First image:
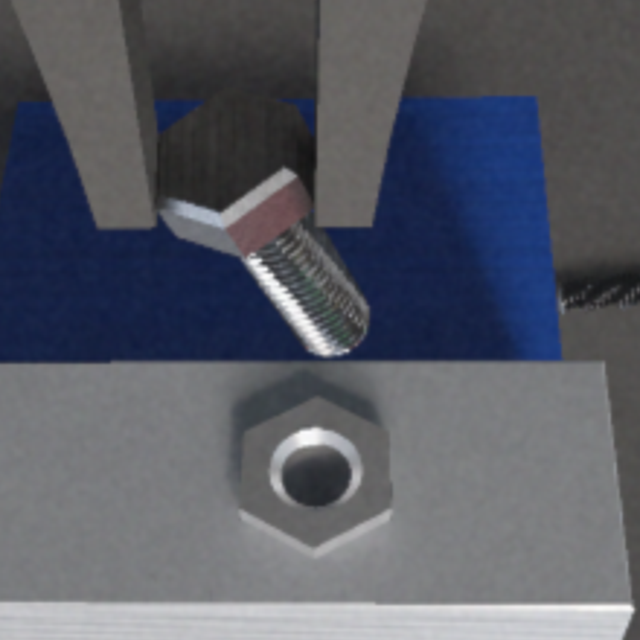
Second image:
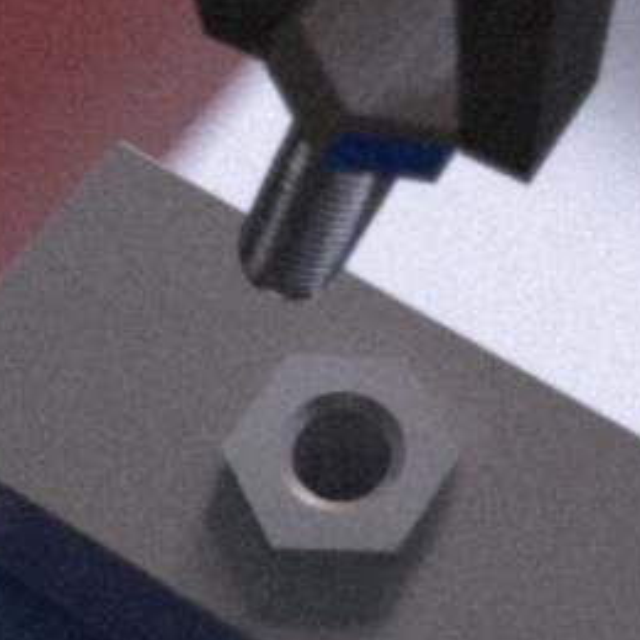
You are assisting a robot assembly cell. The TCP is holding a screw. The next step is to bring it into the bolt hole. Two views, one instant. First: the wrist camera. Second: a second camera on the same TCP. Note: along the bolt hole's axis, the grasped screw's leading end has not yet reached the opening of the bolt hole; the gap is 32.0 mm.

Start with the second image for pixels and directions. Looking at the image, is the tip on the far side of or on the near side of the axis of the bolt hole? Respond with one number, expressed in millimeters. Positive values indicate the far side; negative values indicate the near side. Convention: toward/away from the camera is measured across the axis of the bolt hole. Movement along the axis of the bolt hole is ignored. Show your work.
The second image: tip at (288, 254), bolt hole at (341, 450)
The first image: tip at (334, 322), bolt hole at (315, 469)
Let g be the gap along the axis, d the offset away from the second image's camera, and s the offset to the right in the second image
s ≈ -2.3 mm
In the second image it looks 14.4 mm out along the axis: 0.39 g + 0.92 d + 0.02 s = 14.4
In the first image it looks 14.6 mm out along the axis: 0.47 g - 0.73 d - 0.5 s = 14.6
Solving: g = 32.0 mm, d = 2.2 mm
So: 2.2
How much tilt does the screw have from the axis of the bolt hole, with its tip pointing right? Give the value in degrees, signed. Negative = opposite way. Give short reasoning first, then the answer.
Tip at (288, 254)
30 mm back along its center line: (400, 46)
If it were straight, that would be at (255, 6)
The difference has a component of 139.0 px right
At about 17.2 px/mm, that's 139.0 / 17.2 = 8.1 mm
Its back end leans asin(8.1 / 30) = 16° that way, so its tip points left
So: -16
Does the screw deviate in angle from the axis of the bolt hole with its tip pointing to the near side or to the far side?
Far side
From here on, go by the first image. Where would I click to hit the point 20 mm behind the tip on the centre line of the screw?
(266, 219)
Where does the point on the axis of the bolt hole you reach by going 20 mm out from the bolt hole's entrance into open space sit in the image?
(308, 383)
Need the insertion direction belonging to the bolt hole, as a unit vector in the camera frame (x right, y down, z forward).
[0.04, 0.56, 0.82]
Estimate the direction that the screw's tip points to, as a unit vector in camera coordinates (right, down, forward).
[0.31, 0.46, 0.83]
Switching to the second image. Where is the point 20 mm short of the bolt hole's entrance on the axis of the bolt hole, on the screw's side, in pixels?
(330, 350)
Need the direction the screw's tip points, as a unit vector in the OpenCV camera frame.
[-0.32, 0.41, 0.85]
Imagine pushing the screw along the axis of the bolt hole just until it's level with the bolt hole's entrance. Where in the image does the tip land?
(312, 430)
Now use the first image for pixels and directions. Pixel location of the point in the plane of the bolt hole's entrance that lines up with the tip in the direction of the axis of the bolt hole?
(341, 471)
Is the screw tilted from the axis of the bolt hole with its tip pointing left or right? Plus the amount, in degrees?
16° right
